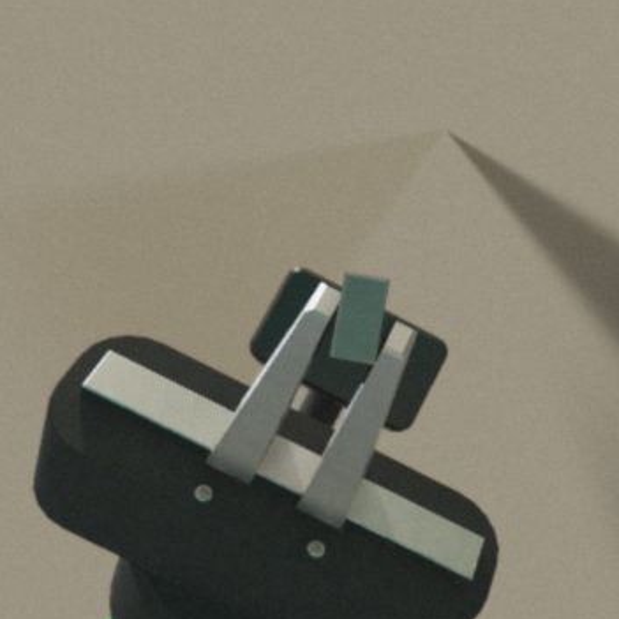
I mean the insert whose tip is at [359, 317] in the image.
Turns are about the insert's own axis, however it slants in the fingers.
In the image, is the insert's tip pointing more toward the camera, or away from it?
toward

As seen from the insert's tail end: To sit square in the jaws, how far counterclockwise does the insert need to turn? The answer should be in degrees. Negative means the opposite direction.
+17
